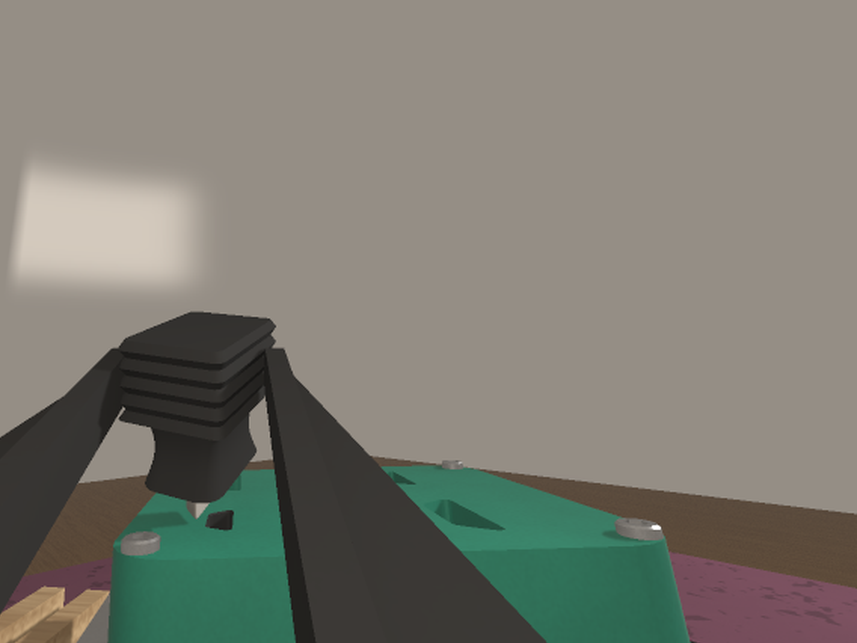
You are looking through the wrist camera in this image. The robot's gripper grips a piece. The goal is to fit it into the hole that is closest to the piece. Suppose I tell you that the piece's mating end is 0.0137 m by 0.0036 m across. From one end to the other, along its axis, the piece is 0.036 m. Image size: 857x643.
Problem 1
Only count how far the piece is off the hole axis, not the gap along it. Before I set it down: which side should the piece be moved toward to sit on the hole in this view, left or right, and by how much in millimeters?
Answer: Right, 3.1 millimeters

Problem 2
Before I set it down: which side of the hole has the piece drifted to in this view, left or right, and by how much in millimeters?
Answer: Left, 3.1 millimeters

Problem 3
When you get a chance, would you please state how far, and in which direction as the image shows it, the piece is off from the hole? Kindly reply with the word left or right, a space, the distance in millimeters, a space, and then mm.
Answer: left 3.1 mm

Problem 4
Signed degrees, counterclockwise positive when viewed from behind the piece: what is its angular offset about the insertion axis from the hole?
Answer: -23.2

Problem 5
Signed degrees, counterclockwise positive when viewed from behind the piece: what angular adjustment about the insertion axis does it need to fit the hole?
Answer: +23.2

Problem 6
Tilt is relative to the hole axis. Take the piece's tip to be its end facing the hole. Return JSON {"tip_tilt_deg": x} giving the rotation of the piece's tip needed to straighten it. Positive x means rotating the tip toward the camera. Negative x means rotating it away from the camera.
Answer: {"tip_tilt_deg": 21.7}

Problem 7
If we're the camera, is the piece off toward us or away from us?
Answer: away from us

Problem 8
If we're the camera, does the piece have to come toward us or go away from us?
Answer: toward us
